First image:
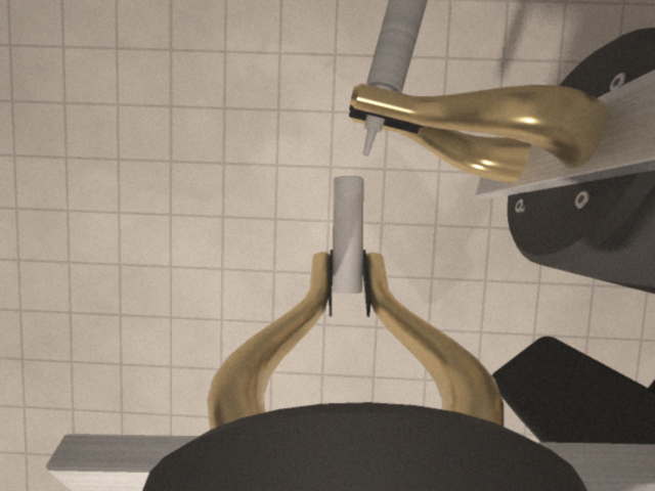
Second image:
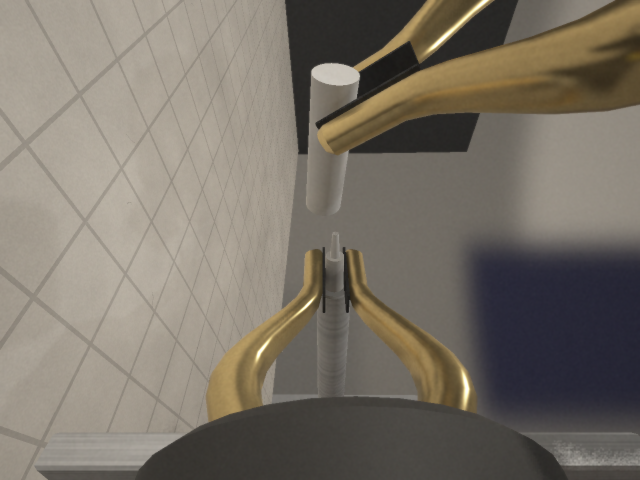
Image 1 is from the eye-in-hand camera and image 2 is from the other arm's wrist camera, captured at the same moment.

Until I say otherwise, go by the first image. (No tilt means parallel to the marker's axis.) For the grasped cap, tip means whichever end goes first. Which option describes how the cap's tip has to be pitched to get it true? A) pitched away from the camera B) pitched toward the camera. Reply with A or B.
B
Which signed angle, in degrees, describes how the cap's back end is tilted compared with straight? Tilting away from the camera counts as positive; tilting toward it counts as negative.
-4°
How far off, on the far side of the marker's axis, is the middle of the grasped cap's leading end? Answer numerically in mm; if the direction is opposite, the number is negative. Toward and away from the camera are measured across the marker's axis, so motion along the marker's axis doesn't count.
+3.8
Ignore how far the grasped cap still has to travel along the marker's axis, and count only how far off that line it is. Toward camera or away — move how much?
3.8 mm toward the camera.
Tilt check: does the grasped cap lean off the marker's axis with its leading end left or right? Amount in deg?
15 degrees left
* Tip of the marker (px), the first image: (365, 155)
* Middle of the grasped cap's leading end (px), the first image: (348, 178)
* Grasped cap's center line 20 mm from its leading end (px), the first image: (348, 236)
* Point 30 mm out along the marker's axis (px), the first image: (341, 242)
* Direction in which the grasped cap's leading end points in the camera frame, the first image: [0.01, -1.00, 0.01]
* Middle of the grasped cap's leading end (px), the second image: (323, 204)
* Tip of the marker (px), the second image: (335, 233)
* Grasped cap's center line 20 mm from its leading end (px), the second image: (328, 148)
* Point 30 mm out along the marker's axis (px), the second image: (338, 136)
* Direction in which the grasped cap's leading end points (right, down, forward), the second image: [-0.06, 0.64, 0.76]
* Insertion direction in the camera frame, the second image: [0.00, 0.82, 0.57]
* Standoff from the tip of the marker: 8.4 mm
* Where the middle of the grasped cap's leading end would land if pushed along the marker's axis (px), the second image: (323, 227)
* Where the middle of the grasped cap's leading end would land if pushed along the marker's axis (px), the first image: (355, 154)
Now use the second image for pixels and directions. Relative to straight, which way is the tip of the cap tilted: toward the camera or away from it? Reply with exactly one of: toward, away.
away
